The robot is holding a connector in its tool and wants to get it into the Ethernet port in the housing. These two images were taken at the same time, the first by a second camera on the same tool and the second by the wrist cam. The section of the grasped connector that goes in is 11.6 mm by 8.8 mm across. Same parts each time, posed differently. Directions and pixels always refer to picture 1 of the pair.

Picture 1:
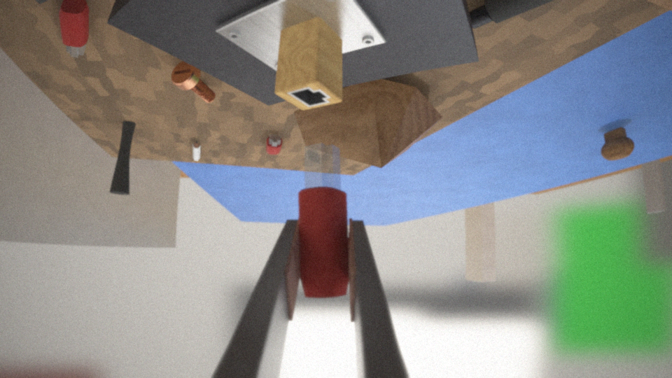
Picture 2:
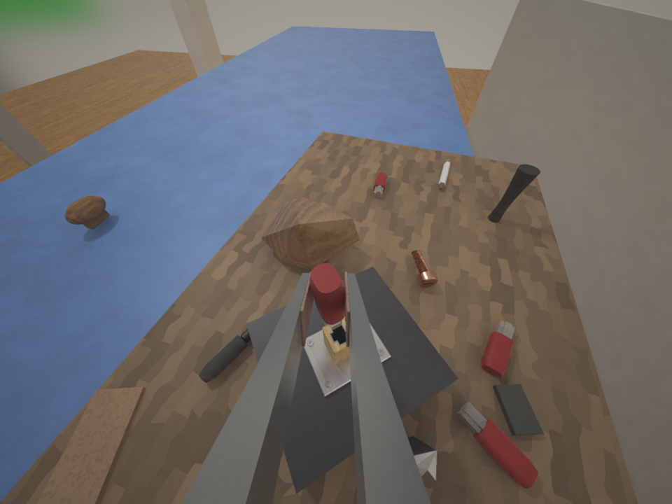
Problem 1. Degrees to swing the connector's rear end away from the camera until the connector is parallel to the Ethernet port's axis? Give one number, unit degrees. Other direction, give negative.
3
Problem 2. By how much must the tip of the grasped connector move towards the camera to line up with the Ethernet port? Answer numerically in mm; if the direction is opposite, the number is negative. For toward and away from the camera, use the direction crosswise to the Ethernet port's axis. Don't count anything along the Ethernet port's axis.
1.6
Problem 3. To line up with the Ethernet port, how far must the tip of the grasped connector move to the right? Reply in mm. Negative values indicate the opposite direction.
-5.0
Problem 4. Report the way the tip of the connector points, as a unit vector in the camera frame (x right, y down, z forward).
[-0.03, -0.98, 0.22]

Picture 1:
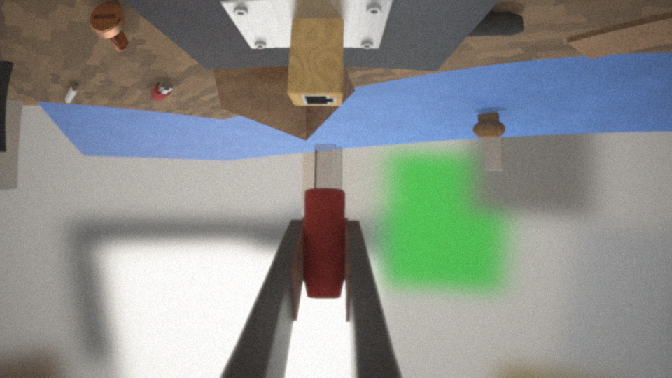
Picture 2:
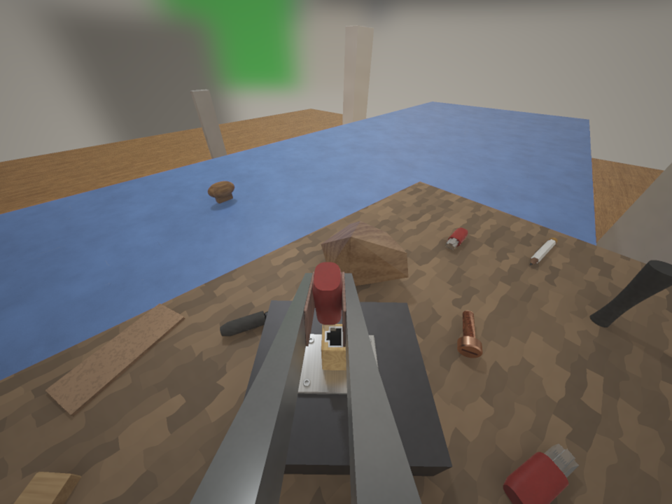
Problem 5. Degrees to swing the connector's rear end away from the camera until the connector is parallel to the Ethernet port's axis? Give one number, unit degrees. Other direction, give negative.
12
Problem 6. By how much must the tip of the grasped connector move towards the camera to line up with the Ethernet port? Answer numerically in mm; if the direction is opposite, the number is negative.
0.1
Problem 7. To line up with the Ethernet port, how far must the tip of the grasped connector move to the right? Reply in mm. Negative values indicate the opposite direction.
-3.7
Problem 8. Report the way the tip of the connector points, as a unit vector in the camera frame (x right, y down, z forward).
[0.01, -0.98, 0.18]

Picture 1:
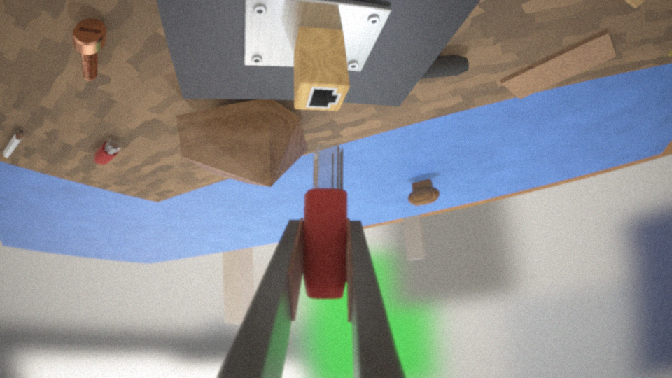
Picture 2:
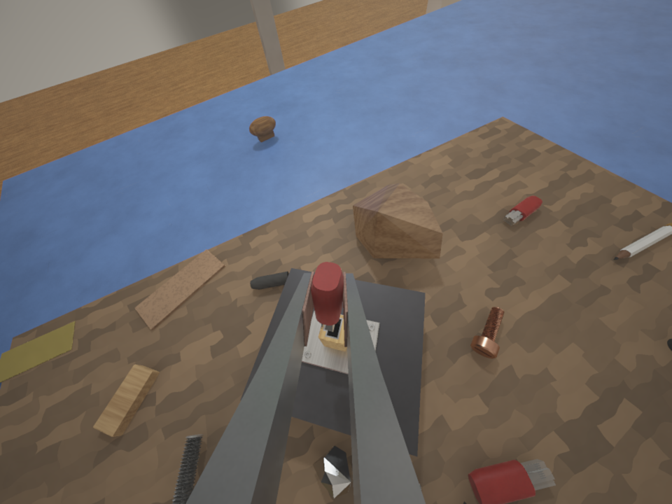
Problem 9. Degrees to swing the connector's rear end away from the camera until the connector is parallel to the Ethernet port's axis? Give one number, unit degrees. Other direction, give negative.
-6
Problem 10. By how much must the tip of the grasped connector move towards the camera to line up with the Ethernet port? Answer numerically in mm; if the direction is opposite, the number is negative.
-1.7
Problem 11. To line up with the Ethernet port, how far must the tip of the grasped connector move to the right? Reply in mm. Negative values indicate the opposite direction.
-0.6
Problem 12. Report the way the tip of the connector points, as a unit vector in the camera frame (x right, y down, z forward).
[0.01, -0.98, 0.18]

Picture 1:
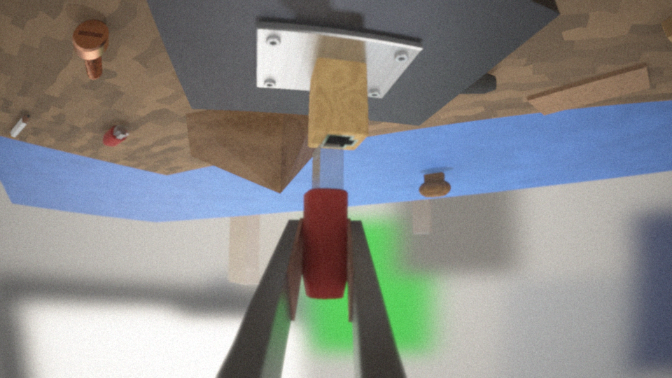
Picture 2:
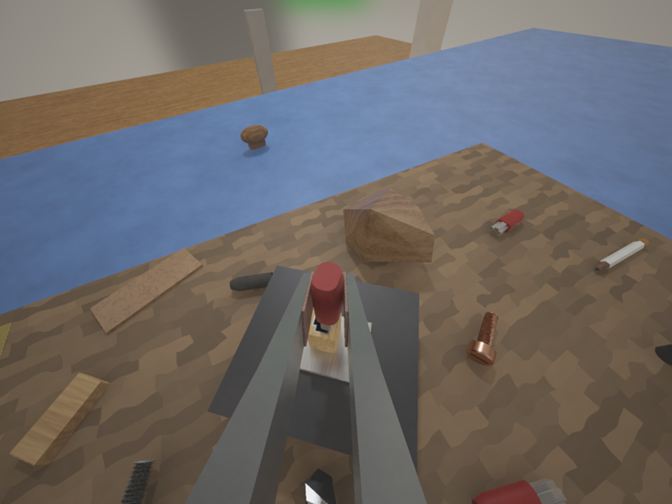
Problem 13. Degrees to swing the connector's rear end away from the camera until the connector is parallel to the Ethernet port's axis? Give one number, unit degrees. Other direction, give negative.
0
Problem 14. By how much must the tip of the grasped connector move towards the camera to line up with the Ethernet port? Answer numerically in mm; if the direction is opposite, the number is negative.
-0.3
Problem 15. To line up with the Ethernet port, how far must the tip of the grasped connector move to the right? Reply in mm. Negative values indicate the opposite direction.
3.6
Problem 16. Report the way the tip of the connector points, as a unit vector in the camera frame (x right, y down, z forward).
[0.01, -0.98, 0.18]

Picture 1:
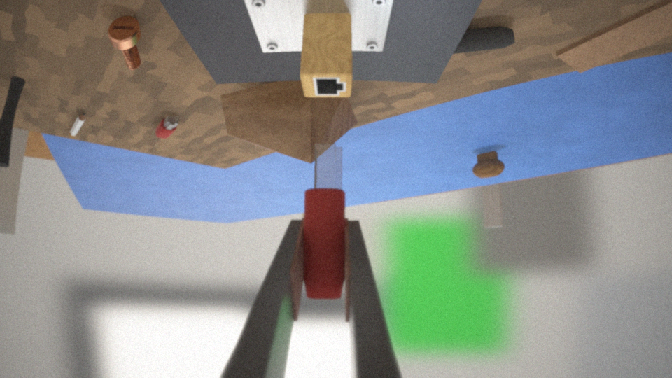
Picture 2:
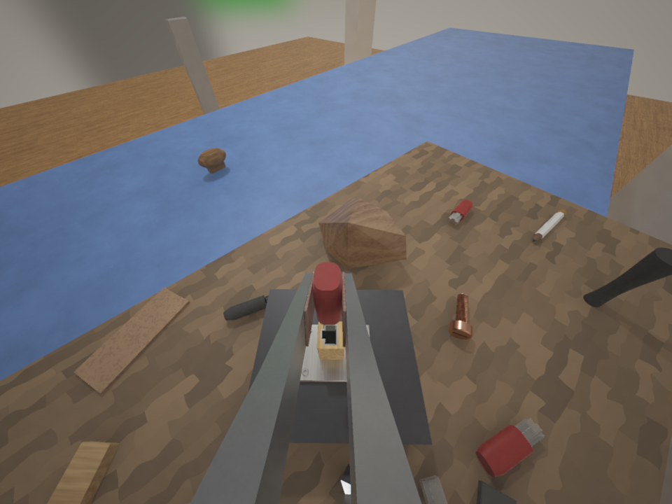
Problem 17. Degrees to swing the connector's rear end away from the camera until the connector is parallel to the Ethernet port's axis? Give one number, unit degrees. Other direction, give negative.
0
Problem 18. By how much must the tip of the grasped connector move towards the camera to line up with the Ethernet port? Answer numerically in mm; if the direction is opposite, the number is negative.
0.0
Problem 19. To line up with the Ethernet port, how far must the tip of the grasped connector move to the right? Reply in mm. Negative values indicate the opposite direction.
0.0
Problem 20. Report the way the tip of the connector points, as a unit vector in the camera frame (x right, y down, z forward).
[0.01, -0.98, 0.18]
